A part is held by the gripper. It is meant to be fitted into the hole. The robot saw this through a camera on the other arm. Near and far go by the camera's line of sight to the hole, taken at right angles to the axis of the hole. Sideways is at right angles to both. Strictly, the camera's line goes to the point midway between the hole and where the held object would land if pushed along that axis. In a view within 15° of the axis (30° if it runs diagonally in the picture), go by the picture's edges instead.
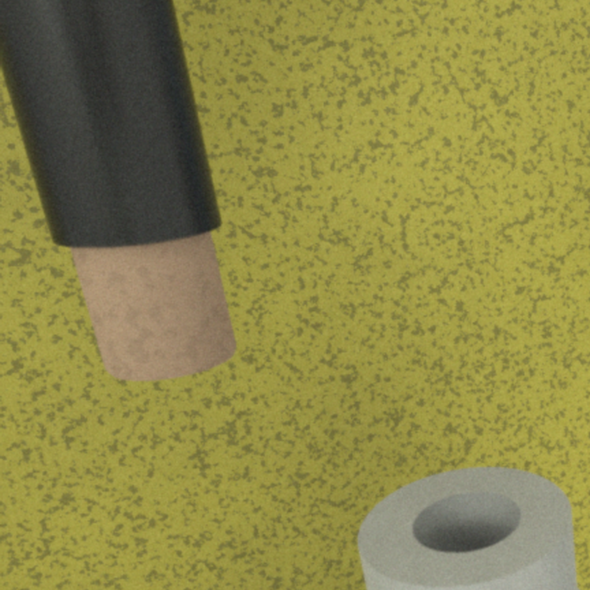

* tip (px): [173, 360]
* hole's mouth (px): [467, 520]
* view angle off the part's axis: 73°
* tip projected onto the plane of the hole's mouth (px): [221, 527]
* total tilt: 4°
